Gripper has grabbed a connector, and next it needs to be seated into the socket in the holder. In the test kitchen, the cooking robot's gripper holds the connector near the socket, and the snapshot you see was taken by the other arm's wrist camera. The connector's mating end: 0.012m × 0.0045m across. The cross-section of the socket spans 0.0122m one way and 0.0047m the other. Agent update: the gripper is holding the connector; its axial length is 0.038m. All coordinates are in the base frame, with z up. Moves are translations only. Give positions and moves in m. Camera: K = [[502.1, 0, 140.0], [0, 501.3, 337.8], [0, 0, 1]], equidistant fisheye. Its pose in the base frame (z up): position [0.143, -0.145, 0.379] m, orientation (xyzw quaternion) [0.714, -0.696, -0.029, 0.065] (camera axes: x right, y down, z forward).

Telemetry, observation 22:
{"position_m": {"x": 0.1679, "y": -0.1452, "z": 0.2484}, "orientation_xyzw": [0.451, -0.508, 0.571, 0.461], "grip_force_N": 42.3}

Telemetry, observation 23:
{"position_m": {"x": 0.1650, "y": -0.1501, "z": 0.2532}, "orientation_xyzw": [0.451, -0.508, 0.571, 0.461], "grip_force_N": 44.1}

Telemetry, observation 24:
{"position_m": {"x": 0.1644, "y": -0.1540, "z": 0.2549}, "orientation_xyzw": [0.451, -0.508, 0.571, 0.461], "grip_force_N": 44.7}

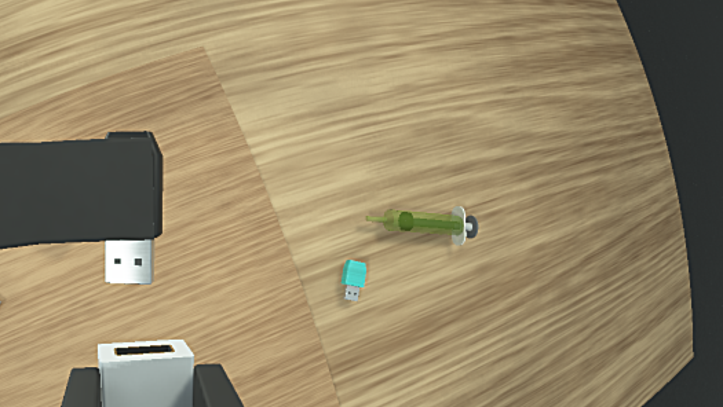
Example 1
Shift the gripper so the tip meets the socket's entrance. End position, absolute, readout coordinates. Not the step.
{"x": 0.1500, "y": -0.1569, "z": 0.2749}
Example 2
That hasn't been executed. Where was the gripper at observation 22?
{"x": 0.1679, "y": -0.1452, "z": 0.2484}
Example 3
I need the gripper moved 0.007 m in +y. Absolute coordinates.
{"x": 0.1644, "y": -0.1470, "z": 0.2549}
